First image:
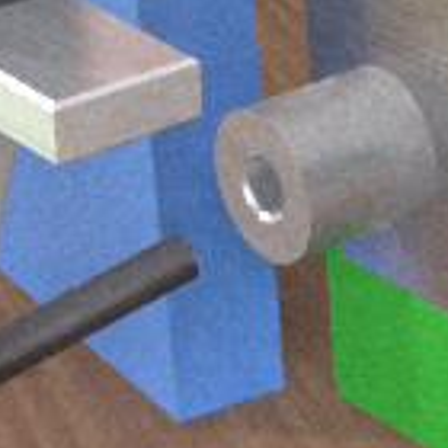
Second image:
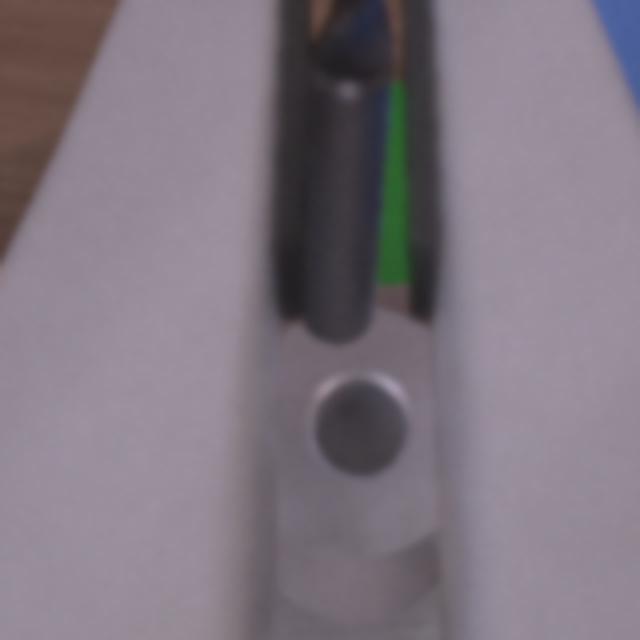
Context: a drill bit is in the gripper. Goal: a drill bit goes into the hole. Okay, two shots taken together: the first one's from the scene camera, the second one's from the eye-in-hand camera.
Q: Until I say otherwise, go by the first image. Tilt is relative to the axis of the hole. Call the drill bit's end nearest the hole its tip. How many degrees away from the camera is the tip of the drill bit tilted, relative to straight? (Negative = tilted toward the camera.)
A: -6°
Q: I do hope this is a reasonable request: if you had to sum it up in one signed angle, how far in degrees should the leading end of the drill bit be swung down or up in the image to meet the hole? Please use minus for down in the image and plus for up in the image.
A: -7°
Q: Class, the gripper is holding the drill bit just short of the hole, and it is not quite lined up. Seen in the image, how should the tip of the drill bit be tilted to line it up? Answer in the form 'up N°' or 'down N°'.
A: down 7°
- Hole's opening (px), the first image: [261, 187]
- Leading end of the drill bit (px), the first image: [187, 254]
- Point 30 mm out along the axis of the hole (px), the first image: [40, 268]
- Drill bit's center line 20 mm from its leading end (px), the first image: [39, 334]
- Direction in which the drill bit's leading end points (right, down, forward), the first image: [0.73, -0.45, 0.51]
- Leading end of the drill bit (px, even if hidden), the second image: [336, 314]
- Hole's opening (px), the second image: [360, 424]
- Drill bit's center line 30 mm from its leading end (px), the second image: [350, 44]
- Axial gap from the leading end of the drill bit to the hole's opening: 12 mm
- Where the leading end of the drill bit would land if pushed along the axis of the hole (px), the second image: [334, 377]
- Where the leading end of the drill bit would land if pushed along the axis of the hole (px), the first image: [273, 221]
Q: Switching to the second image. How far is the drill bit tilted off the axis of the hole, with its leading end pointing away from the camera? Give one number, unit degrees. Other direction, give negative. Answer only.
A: -9
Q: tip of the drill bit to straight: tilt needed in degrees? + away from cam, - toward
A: +9°
